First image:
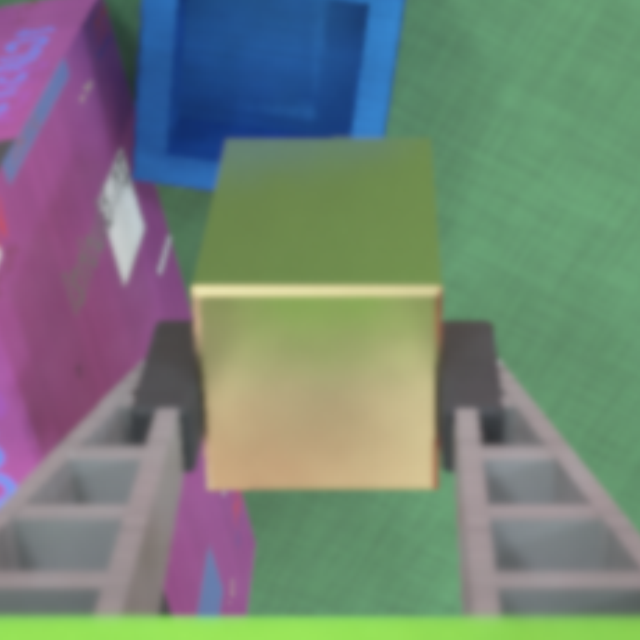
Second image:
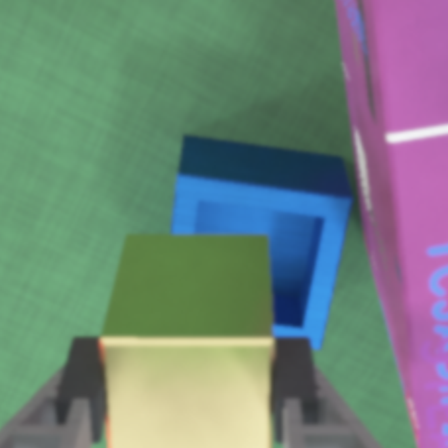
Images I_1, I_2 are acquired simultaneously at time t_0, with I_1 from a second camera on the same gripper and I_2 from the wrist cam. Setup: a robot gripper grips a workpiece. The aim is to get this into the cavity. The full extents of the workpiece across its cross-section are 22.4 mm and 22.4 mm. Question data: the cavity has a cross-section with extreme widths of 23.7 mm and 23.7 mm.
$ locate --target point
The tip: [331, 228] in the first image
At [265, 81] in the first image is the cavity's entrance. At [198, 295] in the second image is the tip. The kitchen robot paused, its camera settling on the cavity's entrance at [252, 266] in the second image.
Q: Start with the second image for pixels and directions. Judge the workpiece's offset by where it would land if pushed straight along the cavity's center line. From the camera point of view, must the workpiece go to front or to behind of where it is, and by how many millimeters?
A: To behind, 7.3 mm

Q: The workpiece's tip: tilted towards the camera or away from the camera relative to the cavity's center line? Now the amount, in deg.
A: 0.3° away

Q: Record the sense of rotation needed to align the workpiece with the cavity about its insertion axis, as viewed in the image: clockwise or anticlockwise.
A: clockwise

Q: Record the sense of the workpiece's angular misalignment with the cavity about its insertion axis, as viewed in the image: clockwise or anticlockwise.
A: anticlockwise

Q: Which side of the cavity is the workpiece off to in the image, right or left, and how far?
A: Left, 9.3 mm

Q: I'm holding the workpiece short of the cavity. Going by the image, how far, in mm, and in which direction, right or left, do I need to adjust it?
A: 9.3 mm, right
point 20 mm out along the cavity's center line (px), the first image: [252, 141]
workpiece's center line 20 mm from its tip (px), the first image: [325, 314]
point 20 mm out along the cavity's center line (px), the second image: [253, 315]
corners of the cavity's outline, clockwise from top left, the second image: [198, 200], [325, 217], [303, 329], [183, 313]
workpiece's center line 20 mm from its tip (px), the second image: [193, 356]
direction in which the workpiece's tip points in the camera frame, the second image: [0.00, -0.50, 0.86]
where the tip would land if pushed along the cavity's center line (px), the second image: [203, 229]
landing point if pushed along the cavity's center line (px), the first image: [338, 137]
